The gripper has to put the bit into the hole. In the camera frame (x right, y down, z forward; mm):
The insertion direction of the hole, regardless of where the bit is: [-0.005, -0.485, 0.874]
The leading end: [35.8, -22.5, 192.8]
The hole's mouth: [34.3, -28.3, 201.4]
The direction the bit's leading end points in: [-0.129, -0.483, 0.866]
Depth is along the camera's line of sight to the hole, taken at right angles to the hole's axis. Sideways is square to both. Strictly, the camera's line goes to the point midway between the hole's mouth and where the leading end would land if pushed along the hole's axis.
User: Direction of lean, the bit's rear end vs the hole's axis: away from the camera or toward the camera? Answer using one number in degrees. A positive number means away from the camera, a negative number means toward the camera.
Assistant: 3

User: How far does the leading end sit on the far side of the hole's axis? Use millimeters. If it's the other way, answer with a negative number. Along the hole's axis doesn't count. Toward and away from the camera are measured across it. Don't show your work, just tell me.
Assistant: 1.4

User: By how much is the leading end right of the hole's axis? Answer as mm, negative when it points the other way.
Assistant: 0.9

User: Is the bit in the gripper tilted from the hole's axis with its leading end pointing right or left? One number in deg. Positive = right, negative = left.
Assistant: -6
